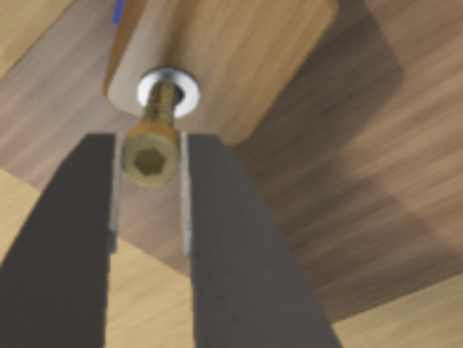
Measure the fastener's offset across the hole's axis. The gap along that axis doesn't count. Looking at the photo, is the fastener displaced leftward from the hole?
Yes
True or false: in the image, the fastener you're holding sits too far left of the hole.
True
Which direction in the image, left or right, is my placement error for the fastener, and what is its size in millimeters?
Left, 1.5 mm
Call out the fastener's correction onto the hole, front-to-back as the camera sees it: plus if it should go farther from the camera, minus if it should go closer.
+2.6 mm
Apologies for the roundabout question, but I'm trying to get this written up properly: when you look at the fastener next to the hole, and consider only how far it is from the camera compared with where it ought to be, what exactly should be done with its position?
Move it farther from the camera
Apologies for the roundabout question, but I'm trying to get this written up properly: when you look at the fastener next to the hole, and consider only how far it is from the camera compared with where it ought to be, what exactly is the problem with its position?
It's too close to the camera
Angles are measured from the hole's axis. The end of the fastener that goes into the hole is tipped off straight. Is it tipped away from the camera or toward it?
away
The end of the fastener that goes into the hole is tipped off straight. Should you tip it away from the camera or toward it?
toward
